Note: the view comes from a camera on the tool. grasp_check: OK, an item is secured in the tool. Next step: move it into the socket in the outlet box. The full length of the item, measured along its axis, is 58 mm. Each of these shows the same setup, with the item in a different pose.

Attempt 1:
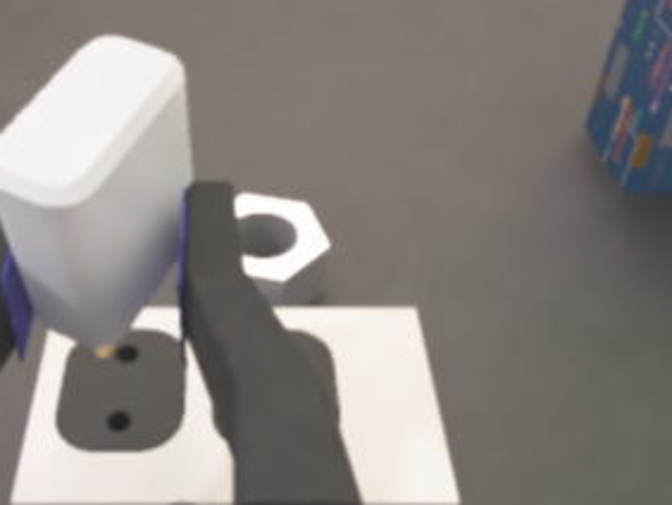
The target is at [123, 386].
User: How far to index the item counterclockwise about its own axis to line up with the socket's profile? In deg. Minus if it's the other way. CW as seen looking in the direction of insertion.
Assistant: 27

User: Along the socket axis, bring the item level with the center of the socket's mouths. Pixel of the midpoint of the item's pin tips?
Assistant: [137, 384]

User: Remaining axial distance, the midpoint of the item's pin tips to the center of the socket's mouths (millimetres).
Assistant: 23.2 mm

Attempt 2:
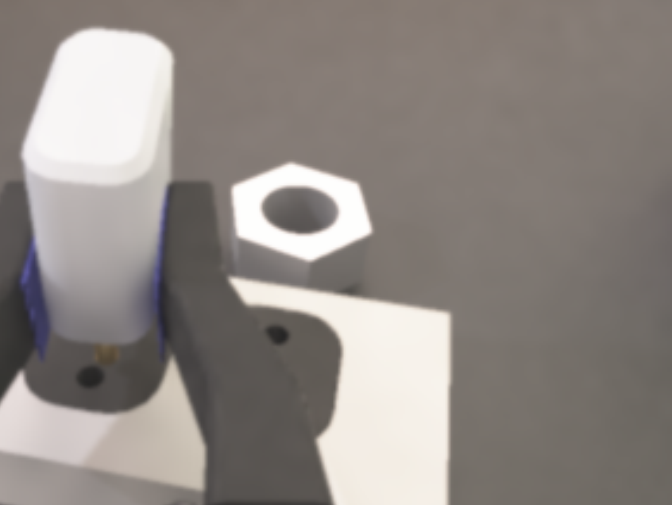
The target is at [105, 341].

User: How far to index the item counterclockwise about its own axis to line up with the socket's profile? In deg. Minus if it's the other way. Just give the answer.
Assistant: -8

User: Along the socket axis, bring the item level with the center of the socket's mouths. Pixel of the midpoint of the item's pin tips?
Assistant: [116, 332]

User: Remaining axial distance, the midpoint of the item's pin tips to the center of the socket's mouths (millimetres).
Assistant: 3.9 mm

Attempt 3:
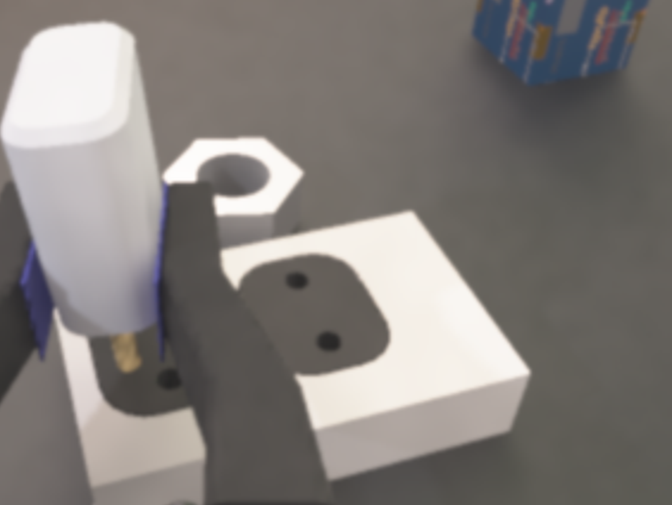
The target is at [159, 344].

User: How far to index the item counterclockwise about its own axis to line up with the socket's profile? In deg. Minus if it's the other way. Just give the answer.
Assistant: 14

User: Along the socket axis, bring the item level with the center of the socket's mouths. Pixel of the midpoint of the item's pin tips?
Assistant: [134, 350]

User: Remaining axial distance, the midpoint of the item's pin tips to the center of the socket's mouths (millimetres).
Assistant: 6.5 mm

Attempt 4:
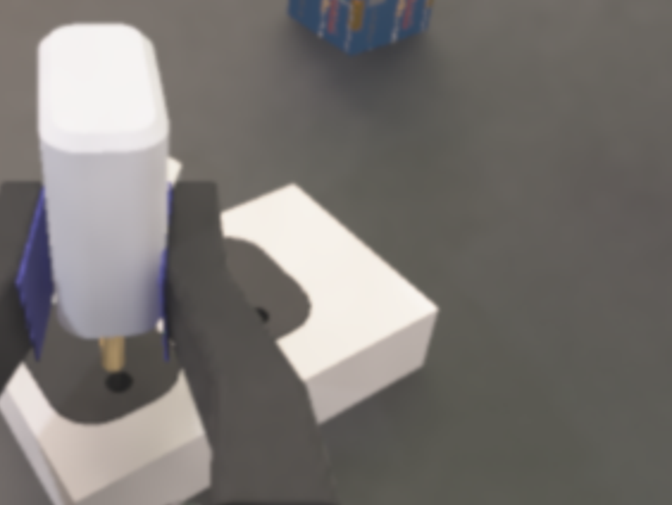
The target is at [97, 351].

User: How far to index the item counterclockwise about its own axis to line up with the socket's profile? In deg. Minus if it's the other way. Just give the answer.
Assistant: 24

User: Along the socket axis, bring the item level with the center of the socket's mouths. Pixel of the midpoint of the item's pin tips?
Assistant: [112, 353]

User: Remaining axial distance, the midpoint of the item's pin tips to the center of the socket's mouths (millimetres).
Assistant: 7.9 mm

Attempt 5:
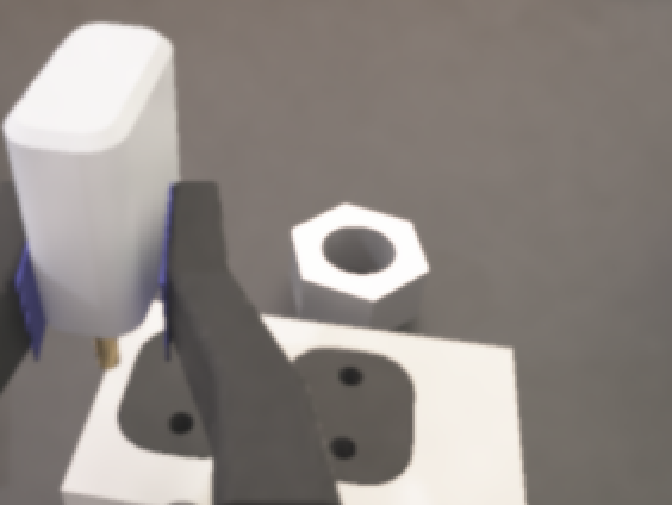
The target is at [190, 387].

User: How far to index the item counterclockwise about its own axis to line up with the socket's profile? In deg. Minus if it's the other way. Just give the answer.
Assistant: 1

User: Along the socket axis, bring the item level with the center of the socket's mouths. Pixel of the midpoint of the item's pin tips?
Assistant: [132, 389]

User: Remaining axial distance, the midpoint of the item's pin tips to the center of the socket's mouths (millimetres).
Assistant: 19.7 mm

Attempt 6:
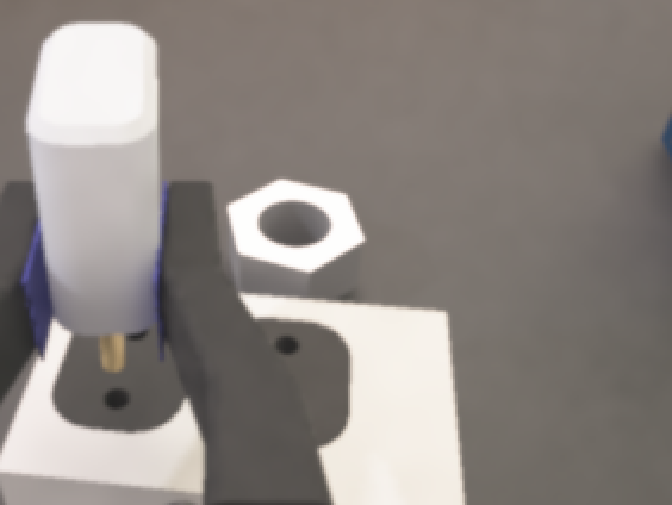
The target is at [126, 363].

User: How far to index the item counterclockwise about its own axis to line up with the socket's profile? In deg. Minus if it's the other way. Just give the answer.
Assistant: -11

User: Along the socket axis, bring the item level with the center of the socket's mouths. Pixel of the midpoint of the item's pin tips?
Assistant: [121, 376]

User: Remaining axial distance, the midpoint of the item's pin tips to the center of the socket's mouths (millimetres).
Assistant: 14.7 mm

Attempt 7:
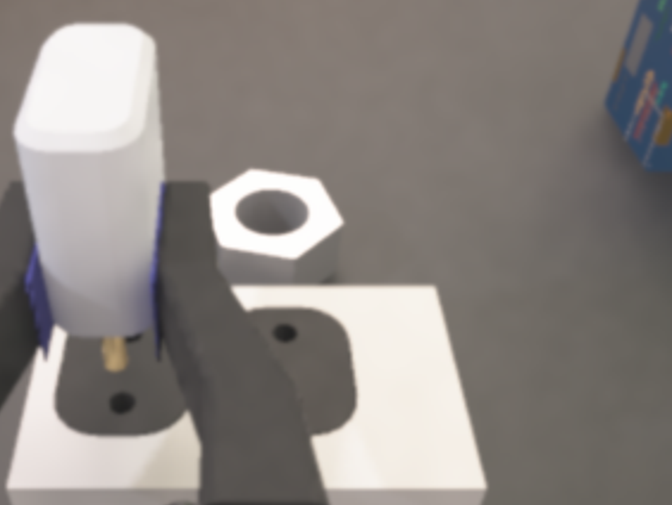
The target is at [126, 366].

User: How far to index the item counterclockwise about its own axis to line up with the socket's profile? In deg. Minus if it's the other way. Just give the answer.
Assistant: 0

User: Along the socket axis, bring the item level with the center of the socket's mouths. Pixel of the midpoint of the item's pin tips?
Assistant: [126, 366]

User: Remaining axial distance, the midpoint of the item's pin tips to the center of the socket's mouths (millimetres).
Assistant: 12.1 mm

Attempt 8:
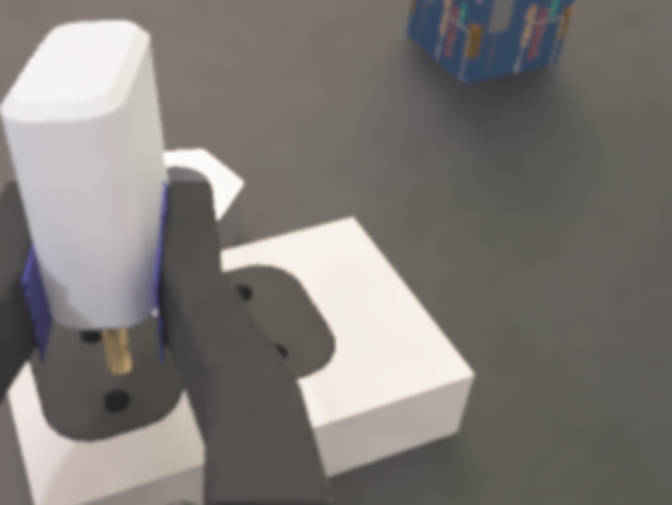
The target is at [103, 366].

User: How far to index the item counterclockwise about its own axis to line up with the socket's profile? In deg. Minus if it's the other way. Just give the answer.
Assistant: 25

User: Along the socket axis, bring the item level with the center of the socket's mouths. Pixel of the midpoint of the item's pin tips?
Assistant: [132, 363]

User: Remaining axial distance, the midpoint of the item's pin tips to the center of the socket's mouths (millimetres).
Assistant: 8.7 mm
